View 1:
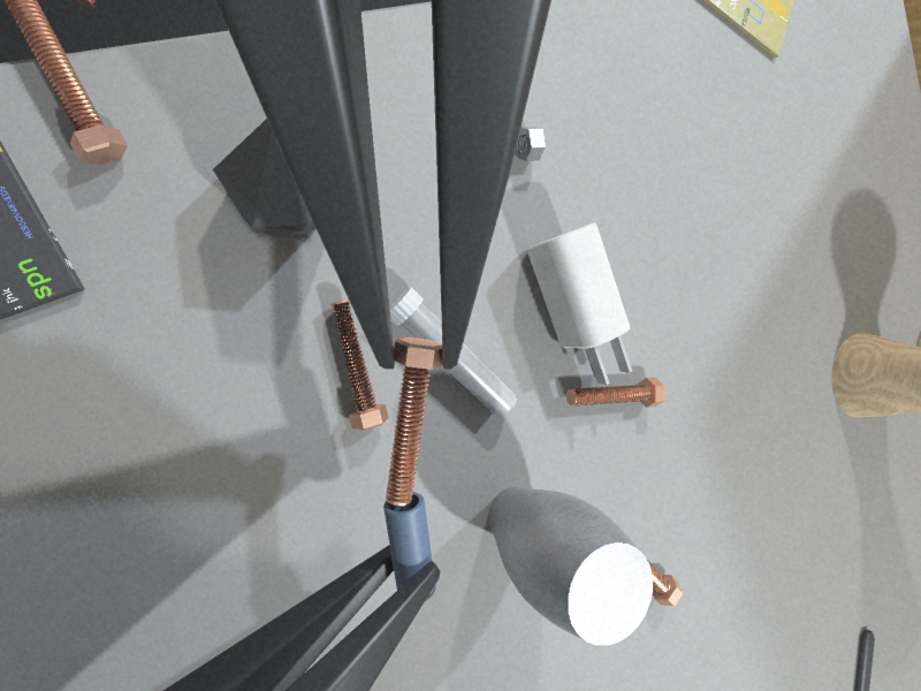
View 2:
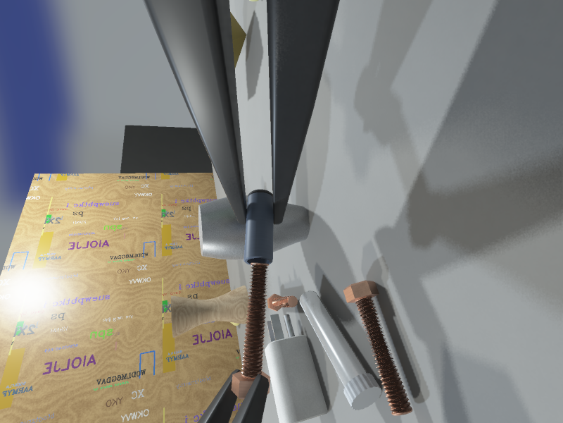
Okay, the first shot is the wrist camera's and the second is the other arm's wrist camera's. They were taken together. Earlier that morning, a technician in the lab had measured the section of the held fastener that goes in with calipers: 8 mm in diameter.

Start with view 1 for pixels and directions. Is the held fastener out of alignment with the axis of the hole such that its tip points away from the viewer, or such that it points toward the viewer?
toward

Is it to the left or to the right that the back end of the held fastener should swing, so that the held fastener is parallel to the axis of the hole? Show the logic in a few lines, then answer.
Tip at (398, 499)
30 mm back along its center line: (412, 403)
If it were straight, that would be at (384, 406)
The difference has a component of 28.1 px to the right
At about 3.57 px/mm, that's 28.1 / 3.57 = 7.9 mm
Its back end leans asin(7.9 / 30) = 15° that way, so its tip points to the left
Final answer: left

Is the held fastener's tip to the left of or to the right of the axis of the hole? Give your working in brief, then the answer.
Tip at (398, 499), hole at (403, 502)
Gap along the axis ≈ 1.1 mm
Pushed straight in, it lands at (399, 502)
Its miss has a component of 4.8 px to the left
Scale that way ≈ 3.41 px/mm
Offset = 4.8 / 3.41 = 1.4 mm
Final answer: left
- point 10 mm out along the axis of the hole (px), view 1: (399, 472)
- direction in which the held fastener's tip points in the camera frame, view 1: [-0.15, 0.98, 0.16]
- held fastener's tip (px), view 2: (260, 263)
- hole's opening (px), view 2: (258, 261)
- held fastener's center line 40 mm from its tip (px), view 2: (251, 369)
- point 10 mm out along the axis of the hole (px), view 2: (257, 285)
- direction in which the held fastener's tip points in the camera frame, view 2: [0.06, -0.97, 0.23]
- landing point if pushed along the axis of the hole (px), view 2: (260, 260)

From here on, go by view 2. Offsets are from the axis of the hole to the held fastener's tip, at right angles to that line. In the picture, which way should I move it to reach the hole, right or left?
left

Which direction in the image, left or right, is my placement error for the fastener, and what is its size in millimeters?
Right, 0.7 mm
